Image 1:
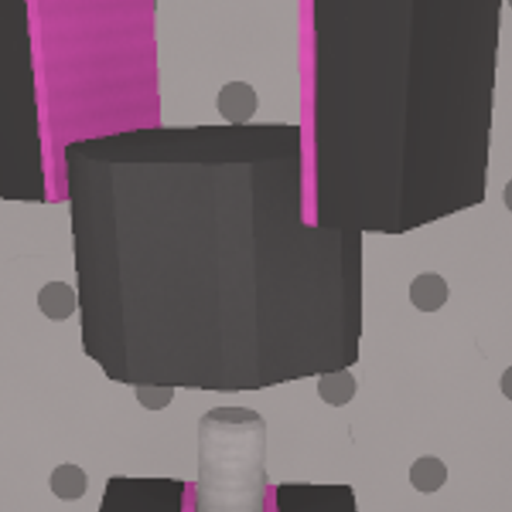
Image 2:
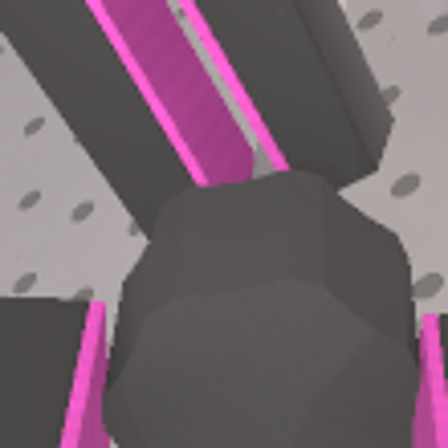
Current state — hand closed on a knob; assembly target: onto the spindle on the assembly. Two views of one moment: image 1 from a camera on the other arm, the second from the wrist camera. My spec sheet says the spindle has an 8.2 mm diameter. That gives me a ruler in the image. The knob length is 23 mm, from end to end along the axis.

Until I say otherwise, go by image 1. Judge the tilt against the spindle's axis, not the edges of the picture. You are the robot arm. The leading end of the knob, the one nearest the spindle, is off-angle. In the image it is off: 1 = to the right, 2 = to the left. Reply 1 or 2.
1
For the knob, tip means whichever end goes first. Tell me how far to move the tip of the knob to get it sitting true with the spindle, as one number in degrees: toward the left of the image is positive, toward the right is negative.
4°
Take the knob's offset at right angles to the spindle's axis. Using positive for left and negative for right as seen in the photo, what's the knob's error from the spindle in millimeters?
+1 mm
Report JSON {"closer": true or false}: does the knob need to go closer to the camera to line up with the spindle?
{"closer": false}
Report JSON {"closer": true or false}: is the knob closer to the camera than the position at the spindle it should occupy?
{"closer": true}
